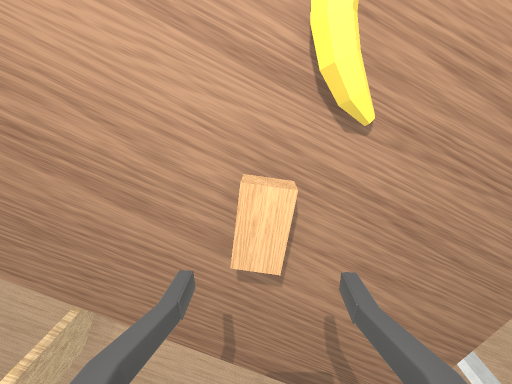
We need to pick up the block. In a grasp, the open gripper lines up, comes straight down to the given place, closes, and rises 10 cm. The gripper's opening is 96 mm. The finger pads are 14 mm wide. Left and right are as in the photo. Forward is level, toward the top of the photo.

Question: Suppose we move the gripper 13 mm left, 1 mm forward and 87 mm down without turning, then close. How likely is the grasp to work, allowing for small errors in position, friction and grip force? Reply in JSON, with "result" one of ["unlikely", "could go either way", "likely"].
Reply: {"result": "likely"}

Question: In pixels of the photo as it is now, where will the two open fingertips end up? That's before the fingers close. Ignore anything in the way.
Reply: [207, 219] and [300, 219]

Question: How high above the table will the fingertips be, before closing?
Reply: 6 mm

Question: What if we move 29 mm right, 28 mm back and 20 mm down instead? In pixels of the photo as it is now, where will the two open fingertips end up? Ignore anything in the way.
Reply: [241, 291] and [365, 293]

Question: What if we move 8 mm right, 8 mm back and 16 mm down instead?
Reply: [213, 273] and [343, 274]

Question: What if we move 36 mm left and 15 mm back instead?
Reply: [145, 295] and [283, 297]

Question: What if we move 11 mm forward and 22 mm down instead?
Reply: [202, 246] and [332, 247]

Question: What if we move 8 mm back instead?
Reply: [195, 288] and [338, 290]

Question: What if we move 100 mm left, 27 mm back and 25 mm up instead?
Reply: [28, 338] and [180, 342]

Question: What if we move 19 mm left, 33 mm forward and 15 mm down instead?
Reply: [169, 223] and [309, 224]

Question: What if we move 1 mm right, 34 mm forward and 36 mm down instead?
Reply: [205, 211] and [331, 211]
